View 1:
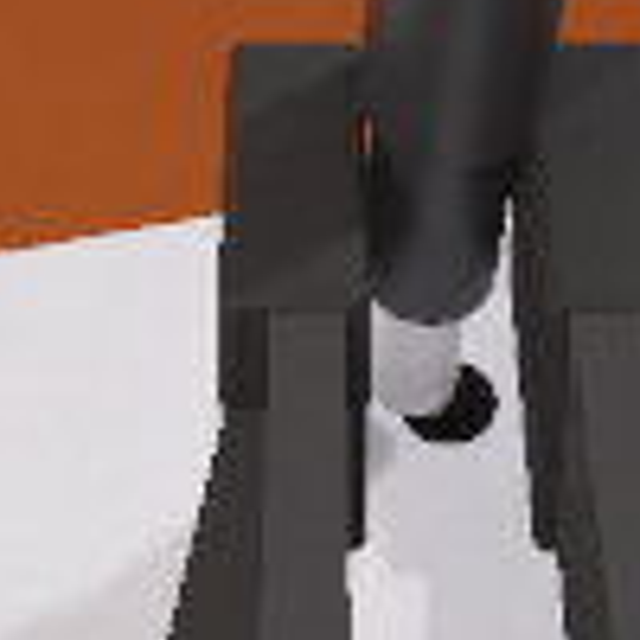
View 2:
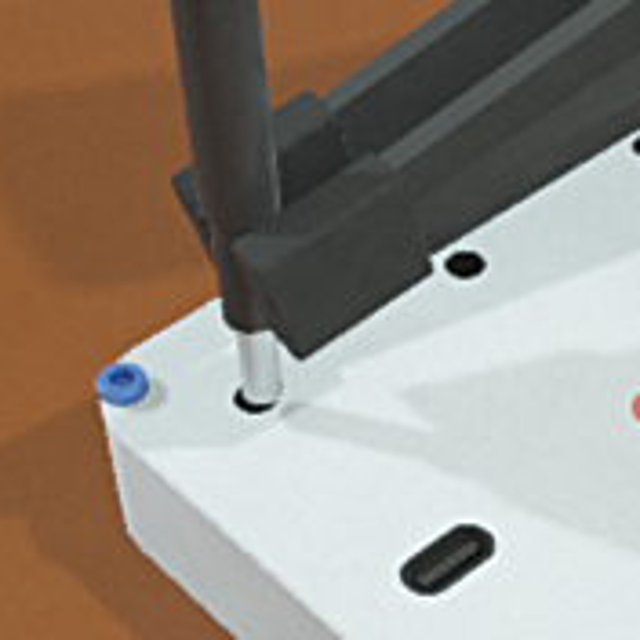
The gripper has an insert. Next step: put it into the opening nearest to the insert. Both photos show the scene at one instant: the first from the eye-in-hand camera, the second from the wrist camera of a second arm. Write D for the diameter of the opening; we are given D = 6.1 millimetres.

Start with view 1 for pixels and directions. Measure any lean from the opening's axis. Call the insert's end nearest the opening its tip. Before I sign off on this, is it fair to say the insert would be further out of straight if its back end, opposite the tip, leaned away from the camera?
No
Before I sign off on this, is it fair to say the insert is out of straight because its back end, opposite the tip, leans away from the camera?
No
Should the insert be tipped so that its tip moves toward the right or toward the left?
Its tip should move toward the right.
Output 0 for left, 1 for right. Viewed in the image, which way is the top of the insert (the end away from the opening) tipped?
1
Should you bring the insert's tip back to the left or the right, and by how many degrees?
The right, 6°
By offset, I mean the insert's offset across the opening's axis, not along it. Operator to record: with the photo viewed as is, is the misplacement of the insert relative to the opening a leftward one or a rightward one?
Leftward
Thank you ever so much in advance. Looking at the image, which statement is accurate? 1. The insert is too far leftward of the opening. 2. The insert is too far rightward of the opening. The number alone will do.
1
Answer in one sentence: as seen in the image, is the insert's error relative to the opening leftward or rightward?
Its error is leftward.
